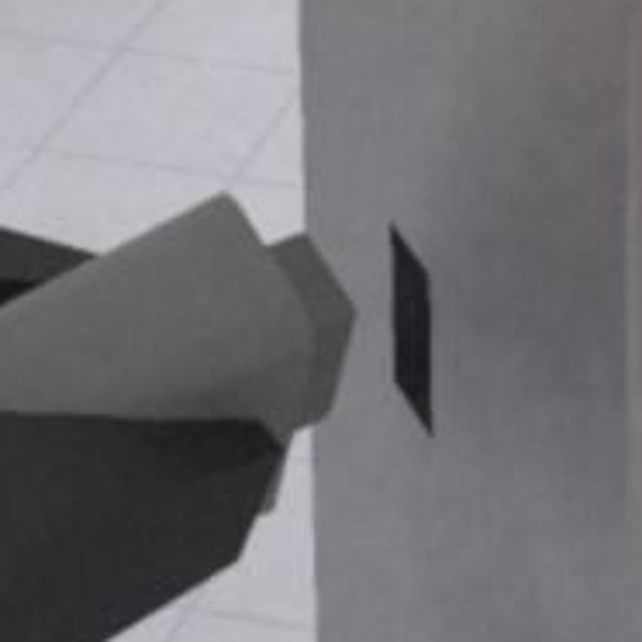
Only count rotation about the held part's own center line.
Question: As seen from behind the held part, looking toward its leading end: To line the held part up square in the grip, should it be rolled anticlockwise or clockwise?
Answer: Anticlockwise
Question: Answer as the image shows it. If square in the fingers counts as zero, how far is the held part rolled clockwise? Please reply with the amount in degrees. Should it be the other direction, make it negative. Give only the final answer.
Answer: 15.8
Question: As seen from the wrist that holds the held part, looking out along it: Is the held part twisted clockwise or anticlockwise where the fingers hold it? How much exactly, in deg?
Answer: Clockwise, 15.8°
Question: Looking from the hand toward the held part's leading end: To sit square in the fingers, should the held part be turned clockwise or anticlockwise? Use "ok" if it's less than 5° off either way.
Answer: Anticlockwise
